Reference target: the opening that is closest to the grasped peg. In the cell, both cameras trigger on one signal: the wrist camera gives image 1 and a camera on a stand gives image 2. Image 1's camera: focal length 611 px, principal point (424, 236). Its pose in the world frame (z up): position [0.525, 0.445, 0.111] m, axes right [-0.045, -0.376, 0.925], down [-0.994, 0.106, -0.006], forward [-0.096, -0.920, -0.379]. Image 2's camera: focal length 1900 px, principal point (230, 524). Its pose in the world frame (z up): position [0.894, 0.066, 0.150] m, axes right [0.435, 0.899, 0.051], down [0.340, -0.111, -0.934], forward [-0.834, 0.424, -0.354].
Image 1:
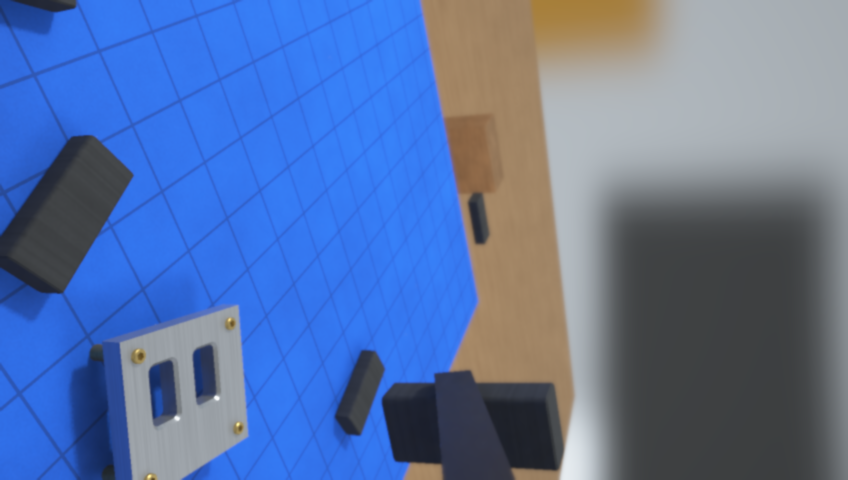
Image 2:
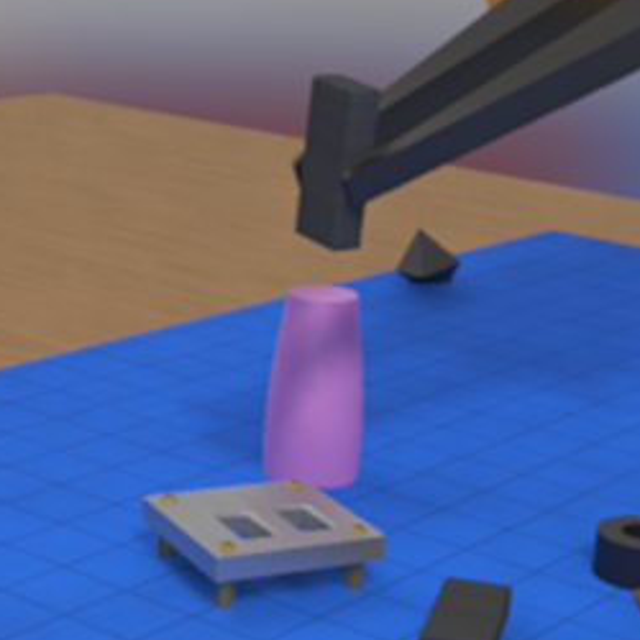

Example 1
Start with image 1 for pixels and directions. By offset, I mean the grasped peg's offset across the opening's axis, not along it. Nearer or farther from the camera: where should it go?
farther
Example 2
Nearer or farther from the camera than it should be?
nearer
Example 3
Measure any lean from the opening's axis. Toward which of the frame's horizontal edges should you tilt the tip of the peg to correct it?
Toward the top edge
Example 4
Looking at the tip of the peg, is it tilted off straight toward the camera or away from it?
Away
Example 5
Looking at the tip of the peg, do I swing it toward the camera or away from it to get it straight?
Toward
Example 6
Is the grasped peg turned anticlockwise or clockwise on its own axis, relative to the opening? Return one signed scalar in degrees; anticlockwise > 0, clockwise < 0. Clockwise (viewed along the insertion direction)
8
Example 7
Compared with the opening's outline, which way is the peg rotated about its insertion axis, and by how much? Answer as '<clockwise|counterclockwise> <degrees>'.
counterclockwise 8
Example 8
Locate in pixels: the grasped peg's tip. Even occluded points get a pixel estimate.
(394, 421)
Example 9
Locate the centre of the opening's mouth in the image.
(165, 393)
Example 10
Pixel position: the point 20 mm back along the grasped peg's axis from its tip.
(467, 423)
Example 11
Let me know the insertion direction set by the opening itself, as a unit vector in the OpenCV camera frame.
[-0.93, 0.01, 0.38]
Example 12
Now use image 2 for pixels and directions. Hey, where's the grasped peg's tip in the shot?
(327, 240)
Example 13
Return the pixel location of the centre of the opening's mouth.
(304, 517)
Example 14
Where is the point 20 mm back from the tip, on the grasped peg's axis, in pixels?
(336, 166)
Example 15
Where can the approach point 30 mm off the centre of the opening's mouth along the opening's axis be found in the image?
(311, 414)
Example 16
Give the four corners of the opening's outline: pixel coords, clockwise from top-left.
(273, 508), (304, 504), (336, 526), (304, 530)
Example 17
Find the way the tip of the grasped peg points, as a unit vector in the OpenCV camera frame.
[-0.10, 0.90, 0.43]
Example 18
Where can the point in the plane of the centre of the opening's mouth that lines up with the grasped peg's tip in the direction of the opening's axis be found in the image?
(307, 517)
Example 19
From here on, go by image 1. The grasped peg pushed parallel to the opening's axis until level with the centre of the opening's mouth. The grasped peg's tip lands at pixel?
(163, 394)
